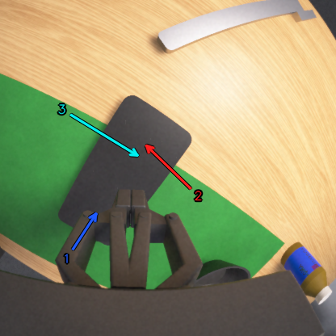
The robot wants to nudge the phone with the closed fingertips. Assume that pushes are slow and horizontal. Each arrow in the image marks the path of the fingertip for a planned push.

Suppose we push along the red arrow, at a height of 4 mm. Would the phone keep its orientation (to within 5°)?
No
